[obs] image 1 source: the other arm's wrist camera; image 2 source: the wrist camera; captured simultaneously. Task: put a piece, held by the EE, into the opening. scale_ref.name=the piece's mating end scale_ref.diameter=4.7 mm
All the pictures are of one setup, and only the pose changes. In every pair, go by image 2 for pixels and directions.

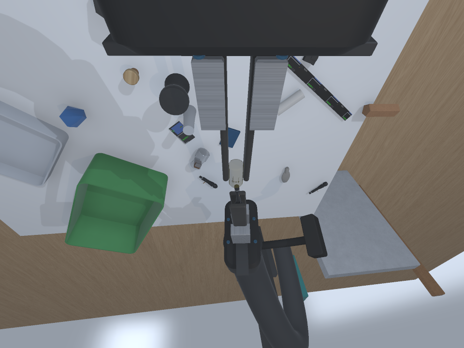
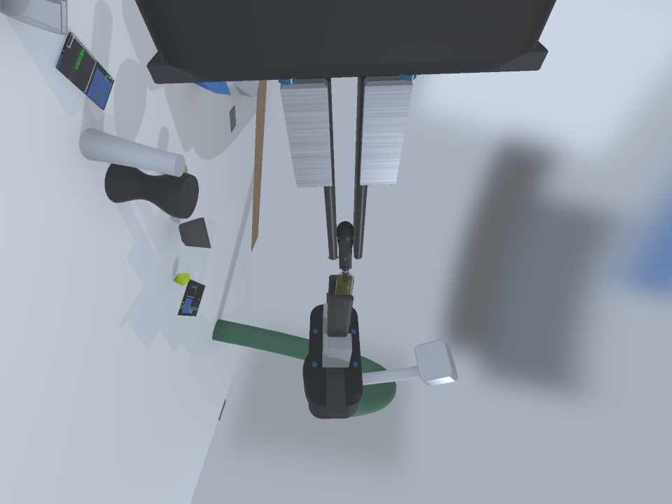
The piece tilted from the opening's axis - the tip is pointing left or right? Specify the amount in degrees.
4 degrees right

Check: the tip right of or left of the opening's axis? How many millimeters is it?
0.4 mm left

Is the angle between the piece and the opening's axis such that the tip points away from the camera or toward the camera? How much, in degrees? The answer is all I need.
5 degrees away

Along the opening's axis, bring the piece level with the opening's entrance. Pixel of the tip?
(344, 279)

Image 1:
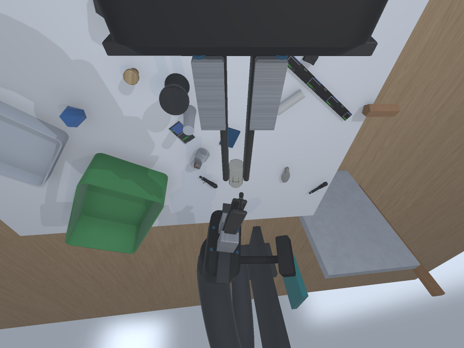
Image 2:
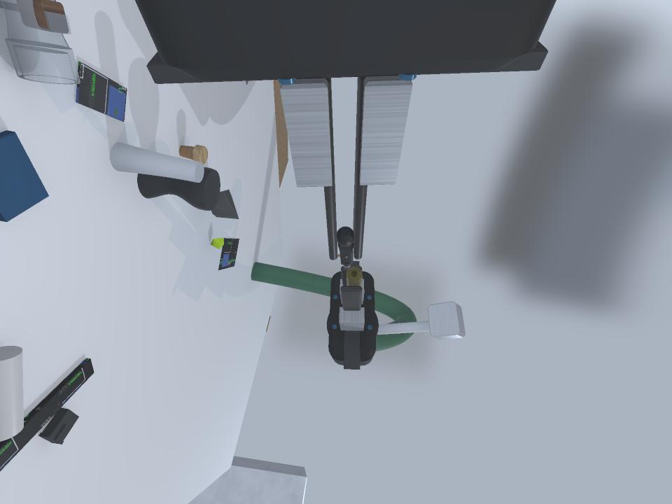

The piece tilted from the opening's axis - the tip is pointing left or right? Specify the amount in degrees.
0 degrees

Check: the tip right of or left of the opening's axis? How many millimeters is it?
5.0 mm left

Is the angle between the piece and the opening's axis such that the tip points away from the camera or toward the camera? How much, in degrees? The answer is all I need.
0 degrees

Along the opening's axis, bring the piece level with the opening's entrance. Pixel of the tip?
(348, 281)

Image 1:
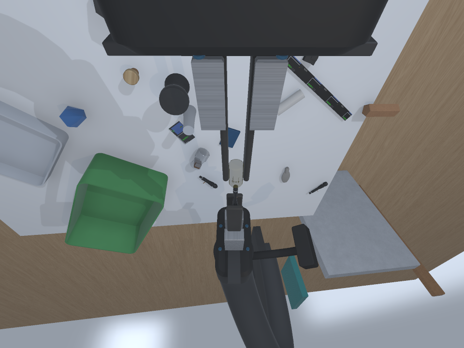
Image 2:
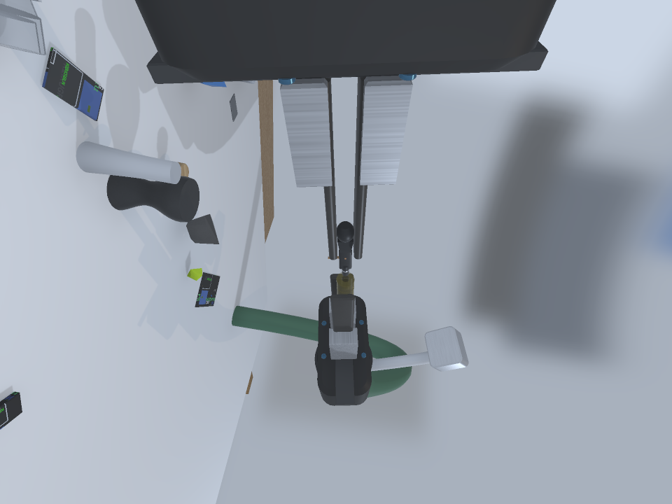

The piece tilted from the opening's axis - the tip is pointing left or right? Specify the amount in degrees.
0 degrees

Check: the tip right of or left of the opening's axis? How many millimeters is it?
0.0 mm

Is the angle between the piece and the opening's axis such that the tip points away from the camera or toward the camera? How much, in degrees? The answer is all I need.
0 degrees

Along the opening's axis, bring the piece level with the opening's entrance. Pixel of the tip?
(345, 278)

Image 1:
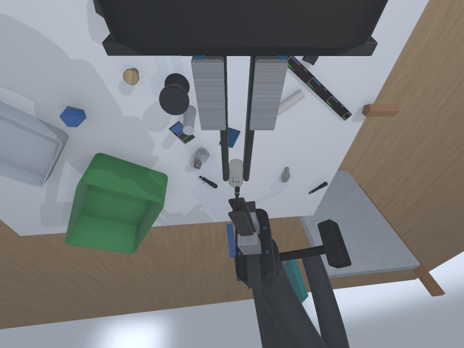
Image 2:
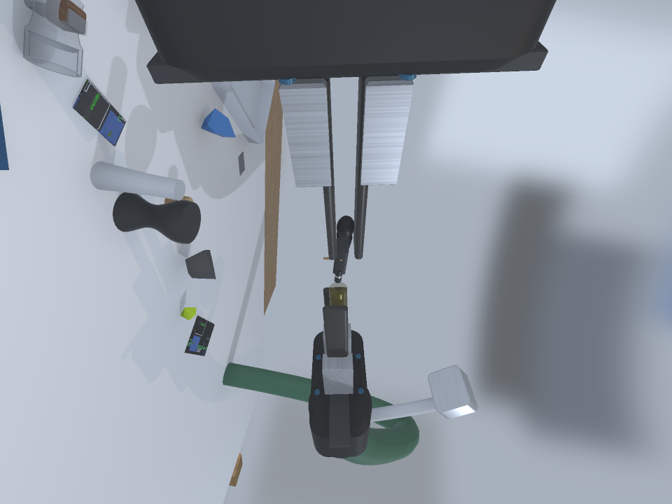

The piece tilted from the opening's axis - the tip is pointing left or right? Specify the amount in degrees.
7 degrees left

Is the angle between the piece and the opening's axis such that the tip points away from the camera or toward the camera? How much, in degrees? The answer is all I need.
0 degrees

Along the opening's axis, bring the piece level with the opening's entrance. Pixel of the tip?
(338, 289)

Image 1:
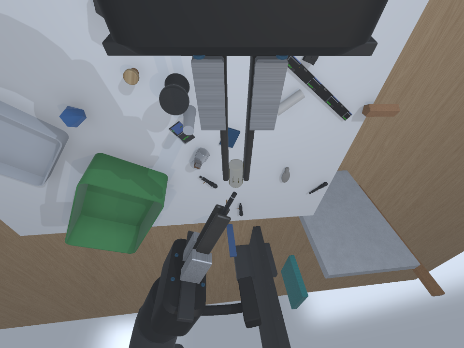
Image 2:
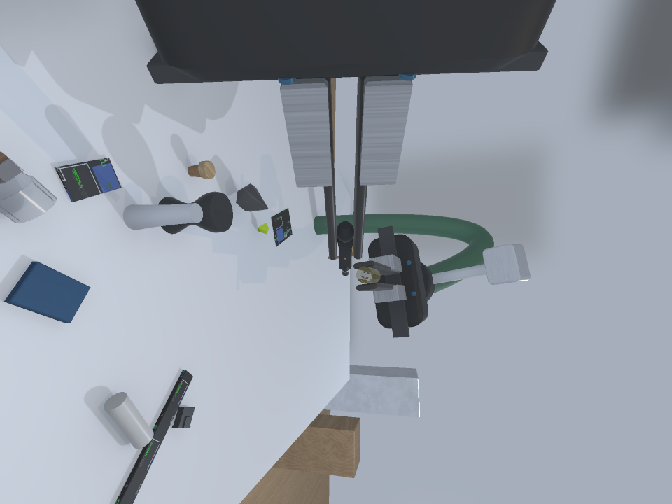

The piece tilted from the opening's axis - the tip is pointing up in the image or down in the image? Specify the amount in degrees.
32 degrees down

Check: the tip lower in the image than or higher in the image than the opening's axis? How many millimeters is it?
1.3 mm lower

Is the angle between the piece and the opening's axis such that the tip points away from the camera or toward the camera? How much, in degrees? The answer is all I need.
15 degrees away

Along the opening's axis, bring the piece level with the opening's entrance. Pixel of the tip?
(357, 275)

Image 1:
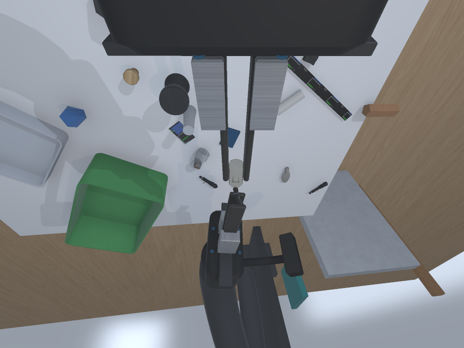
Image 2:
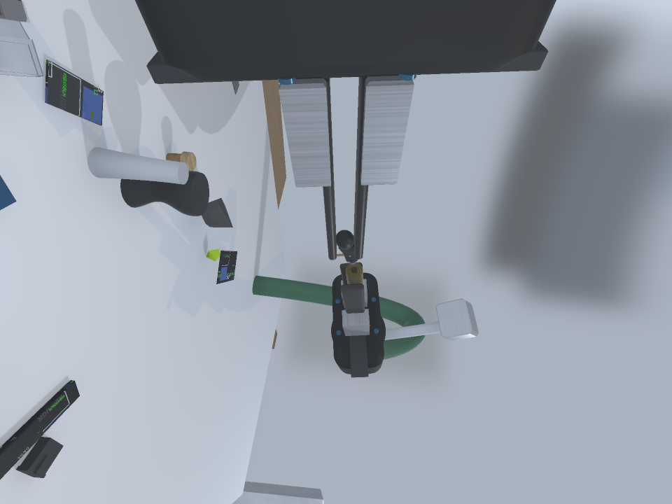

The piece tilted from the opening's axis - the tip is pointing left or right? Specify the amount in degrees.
4 degrees right

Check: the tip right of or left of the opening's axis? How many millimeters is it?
0.1 mm left

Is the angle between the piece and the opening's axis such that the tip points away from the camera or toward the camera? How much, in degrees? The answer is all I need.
8 degrees away

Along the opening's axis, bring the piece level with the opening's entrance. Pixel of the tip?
(354, 269)
